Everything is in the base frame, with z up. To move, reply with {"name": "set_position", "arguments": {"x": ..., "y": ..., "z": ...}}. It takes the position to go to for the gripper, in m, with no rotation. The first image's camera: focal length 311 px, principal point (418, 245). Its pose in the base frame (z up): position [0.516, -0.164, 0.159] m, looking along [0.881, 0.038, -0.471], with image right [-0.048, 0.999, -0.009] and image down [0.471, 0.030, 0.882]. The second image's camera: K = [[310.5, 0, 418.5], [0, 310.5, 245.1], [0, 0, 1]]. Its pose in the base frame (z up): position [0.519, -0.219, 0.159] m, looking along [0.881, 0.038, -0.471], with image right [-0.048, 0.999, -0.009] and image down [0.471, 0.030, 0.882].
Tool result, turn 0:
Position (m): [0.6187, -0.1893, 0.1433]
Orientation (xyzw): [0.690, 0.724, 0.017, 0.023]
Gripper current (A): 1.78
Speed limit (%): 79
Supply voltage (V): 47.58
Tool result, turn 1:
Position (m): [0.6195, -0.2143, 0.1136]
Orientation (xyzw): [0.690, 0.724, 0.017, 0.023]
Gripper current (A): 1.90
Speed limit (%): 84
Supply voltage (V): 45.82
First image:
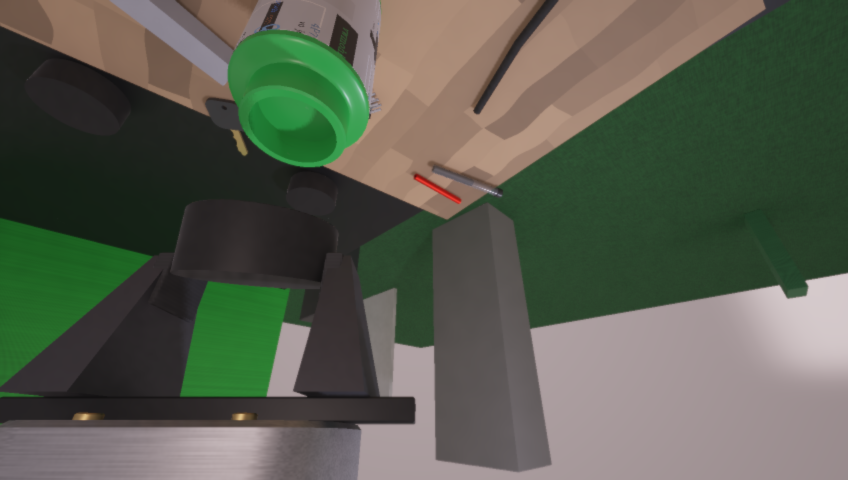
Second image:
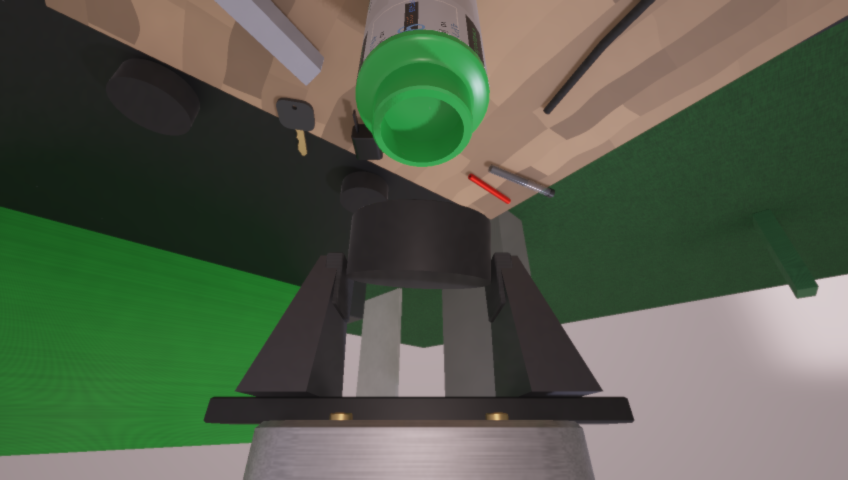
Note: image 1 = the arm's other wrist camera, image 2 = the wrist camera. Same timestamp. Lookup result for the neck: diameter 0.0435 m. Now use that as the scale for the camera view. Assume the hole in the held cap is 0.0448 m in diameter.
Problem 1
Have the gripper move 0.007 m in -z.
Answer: {"name": "set_position", "arguments": {"x": 0.6195, "y": -0.2143, "z": 0.1066}}

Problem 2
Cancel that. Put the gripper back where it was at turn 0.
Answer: {"name": "set_position", "arguments": {"x": 0.6187, "y": -0.1893, "z": 0.1433}}
